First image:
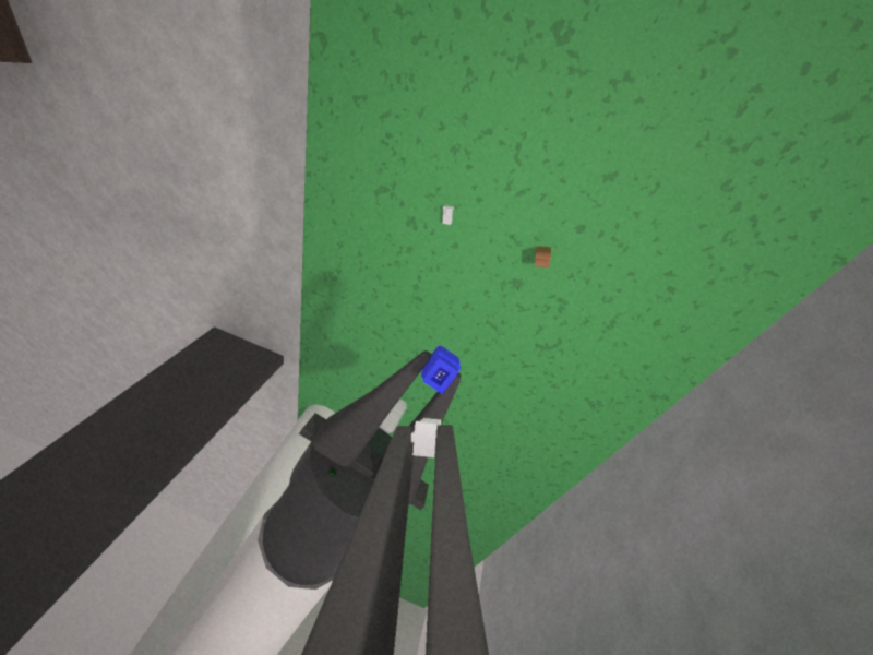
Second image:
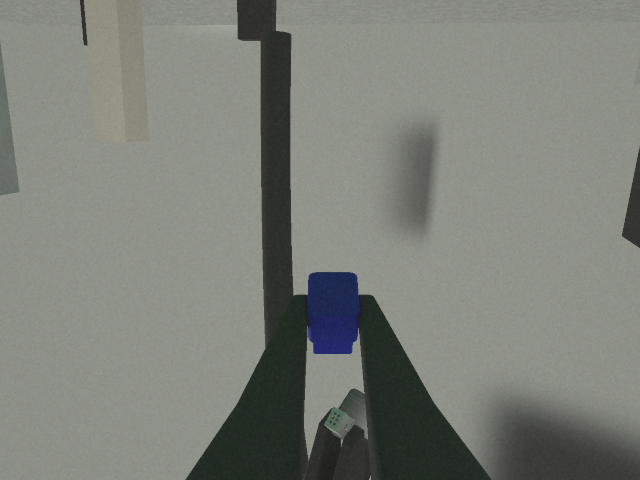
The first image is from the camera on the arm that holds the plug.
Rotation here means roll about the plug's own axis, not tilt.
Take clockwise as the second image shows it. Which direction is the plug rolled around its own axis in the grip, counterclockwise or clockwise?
Counterclockwise
